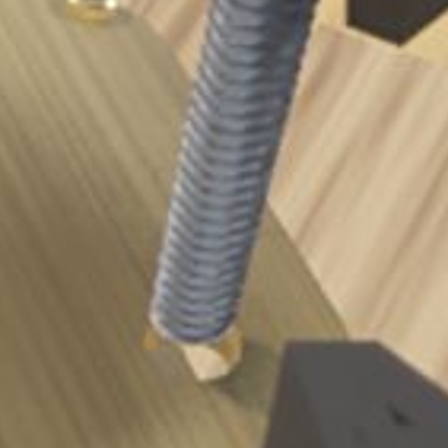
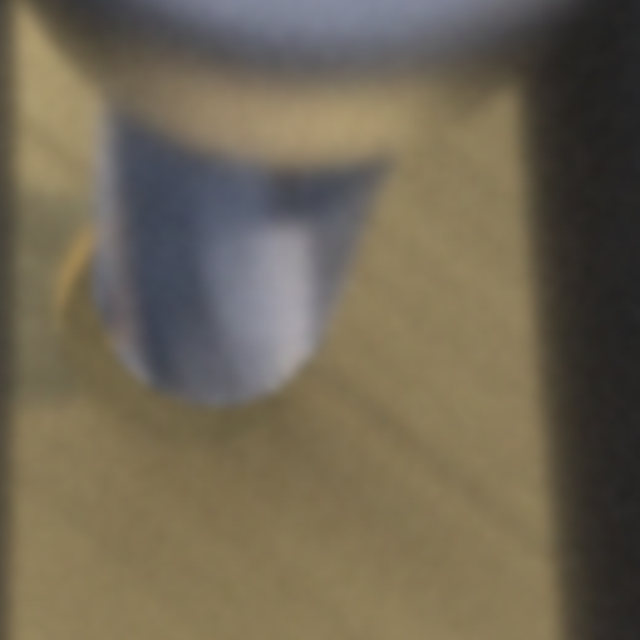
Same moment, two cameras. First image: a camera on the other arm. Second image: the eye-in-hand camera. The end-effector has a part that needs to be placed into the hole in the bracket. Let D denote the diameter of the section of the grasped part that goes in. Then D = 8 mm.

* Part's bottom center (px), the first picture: [191, 317]
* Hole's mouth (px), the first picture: [193, 341]
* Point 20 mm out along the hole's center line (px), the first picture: [230, 186]
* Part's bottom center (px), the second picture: [213, 290]
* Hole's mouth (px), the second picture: [191, 311]
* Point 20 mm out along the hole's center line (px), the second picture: [210, 194]
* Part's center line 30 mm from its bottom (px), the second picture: [255, 79]
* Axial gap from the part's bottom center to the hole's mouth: 3.3 mm
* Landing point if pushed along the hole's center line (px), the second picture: [210, 306]
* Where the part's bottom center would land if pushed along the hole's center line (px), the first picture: [186, 340]
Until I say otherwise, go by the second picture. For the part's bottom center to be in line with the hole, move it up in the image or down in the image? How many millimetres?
Down, 0.2 mm
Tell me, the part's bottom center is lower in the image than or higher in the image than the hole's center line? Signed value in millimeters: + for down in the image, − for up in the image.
-0.2
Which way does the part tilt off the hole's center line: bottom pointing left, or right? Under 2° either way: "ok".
ok
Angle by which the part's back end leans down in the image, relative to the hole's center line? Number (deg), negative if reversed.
-0.2
